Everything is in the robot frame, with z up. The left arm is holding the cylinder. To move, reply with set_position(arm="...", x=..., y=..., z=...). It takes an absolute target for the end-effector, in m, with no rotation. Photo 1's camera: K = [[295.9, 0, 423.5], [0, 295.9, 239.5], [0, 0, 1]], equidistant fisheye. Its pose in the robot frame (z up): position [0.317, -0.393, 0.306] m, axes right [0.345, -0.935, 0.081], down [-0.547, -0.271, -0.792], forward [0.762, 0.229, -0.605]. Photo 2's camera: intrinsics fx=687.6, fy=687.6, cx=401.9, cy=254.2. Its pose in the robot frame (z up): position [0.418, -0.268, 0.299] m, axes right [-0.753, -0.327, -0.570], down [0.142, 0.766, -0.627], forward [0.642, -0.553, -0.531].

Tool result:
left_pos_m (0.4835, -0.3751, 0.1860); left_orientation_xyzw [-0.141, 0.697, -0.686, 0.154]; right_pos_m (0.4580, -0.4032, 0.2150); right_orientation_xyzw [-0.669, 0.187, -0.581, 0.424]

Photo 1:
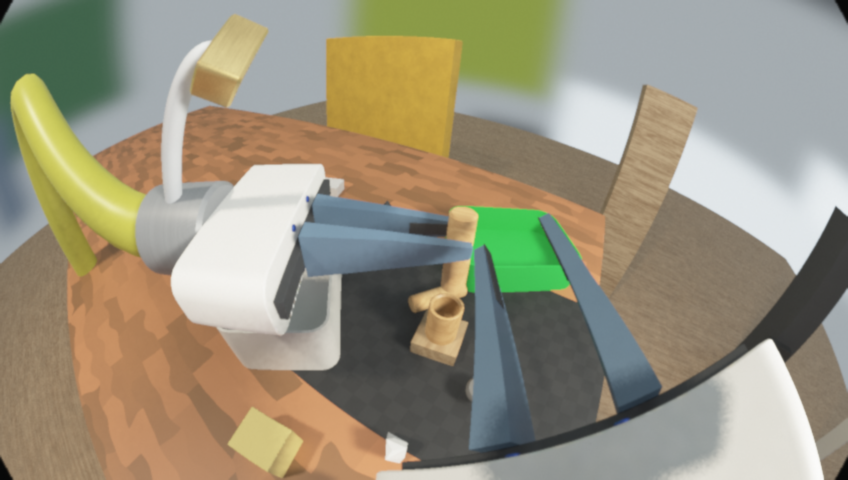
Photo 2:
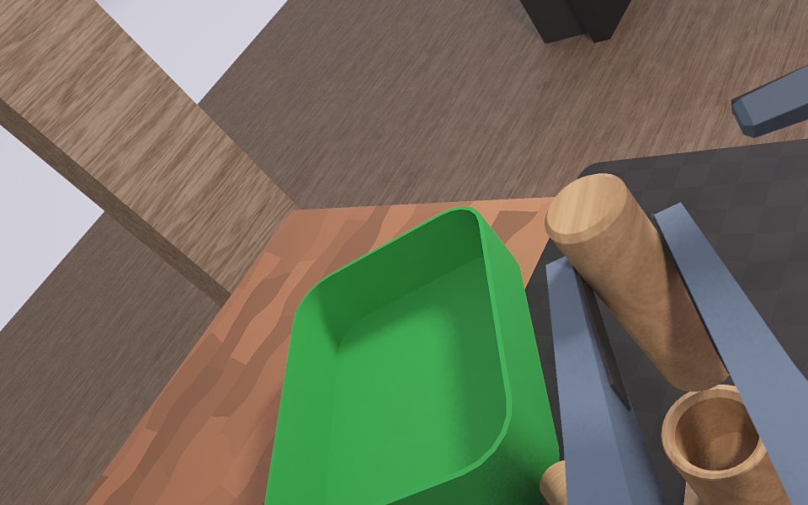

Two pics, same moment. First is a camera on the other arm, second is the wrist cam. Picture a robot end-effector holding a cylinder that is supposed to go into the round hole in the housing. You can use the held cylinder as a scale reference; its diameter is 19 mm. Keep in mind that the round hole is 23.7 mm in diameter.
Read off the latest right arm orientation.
[-0.669, 0.187, -0.581, 0.424]

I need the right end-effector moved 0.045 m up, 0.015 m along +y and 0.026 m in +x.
set_position(arm="right", x=0.4840, y=-0.3882, z=0.2600)

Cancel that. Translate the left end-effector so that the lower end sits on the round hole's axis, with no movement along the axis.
set_position(arm="left", x=0.4899, y=-0.3725, z=0.1860)
